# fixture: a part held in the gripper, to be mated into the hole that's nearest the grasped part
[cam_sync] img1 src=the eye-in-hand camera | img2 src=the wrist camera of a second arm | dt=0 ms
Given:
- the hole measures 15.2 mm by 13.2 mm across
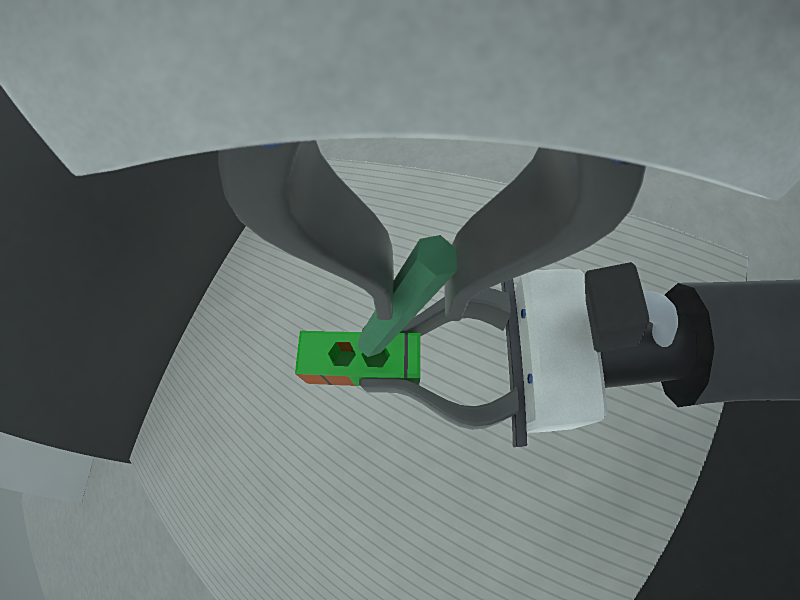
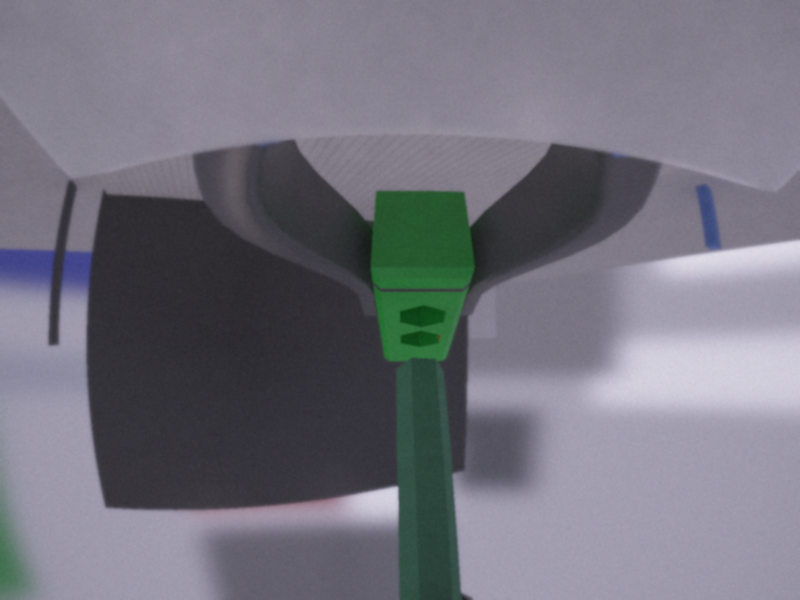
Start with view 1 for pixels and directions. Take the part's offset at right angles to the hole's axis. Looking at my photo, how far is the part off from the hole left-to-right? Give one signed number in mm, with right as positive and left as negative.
-1.2 mm

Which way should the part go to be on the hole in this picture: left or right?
right

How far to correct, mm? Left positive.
-1.2 mm

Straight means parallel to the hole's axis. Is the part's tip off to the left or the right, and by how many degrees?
The left, 16°

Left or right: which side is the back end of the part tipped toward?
Right

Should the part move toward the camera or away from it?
toward

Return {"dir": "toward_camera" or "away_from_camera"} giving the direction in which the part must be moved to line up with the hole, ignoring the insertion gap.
{"dir": "toward_camera"}

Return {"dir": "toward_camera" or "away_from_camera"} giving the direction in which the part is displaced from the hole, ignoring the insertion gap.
{"dir": "away_from_camera"}

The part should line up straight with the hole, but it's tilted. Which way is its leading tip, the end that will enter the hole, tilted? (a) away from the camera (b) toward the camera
a

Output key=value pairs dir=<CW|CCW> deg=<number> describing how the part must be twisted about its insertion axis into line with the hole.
dir=CW deg=23

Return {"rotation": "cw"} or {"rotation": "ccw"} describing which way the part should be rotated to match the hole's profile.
{"rotation": "cw"}
